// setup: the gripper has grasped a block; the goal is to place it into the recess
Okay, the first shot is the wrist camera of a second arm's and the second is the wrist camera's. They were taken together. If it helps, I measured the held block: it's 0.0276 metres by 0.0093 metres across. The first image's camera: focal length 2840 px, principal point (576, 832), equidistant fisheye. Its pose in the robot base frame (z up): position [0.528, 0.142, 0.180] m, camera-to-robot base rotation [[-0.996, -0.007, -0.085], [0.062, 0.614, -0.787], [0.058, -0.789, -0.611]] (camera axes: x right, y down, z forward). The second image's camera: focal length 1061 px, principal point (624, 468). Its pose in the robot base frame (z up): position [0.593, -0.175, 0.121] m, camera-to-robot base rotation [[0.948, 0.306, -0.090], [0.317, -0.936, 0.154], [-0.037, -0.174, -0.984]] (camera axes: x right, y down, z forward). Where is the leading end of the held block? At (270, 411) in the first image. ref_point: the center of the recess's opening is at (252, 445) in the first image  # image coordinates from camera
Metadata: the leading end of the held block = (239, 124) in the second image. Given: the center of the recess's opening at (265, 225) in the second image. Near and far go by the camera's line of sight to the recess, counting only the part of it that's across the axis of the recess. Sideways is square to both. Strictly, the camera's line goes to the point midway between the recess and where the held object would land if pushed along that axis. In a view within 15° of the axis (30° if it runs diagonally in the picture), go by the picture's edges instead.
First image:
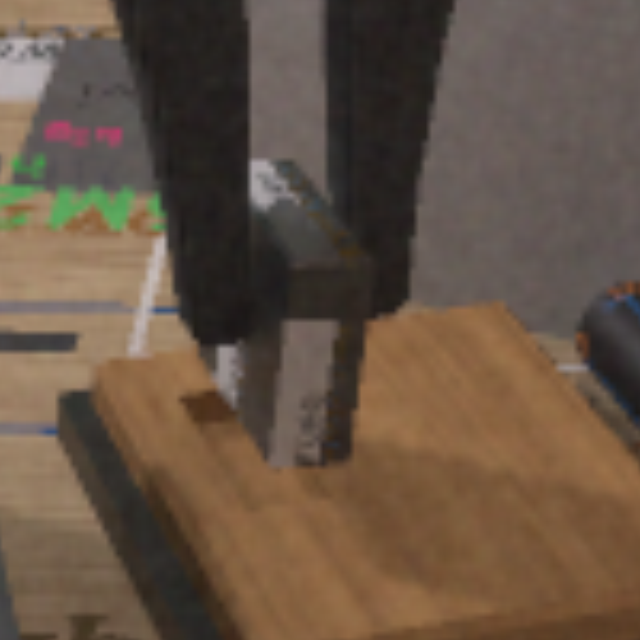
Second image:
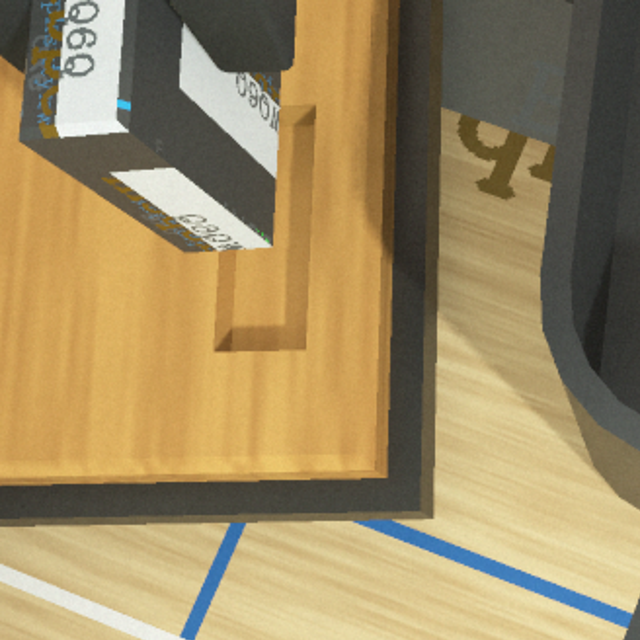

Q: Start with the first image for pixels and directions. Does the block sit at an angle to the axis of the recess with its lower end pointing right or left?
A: Left
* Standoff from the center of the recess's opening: 8.5 mm
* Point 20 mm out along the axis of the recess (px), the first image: (251, 292)

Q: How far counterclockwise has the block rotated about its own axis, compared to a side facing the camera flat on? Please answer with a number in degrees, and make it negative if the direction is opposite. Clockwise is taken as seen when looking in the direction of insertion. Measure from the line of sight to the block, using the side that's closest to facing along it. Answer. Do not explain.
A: 21

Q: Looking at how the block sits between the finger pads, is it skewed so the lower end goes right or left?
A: Left
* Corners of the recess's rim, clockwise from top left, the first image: (177, 395), (256, 383), (331, 498), (247, 512)

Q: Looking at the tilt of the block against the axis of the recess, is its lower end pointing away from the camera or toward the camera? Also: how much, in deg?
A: Toward, 2°

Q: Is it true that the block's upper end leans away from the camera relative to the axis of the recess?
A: Yes
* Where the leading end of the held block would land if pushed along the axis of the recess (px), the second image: (269, 162)

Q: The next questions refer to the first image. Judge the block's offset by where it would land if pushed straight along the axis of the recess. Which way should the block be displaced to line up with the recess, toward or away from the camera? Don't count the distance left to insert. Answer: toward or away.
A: away

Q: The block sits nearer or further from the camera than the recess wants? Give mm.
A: Nearer, 7.1 mm.
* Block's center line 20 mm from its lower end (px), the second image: (120, 8)
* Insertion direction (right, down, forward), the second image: [0.04, 0.17, 0.98]
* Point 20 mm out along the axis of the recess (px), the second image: (184, 137)
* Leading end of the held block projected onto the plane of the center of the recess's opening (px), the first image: (270, 476)
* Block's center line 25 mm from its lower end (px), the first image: (294, 208)
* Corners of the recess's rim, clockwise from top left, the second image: (227, 107), (316, 104), (306, 350), (213, 352)

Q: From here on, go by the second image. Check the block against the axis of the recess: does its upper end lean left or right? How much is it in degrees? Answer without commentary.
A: Left, 5°

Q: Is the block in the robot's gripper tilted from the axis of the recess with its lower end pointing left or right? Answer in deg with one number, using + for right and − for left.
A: 5
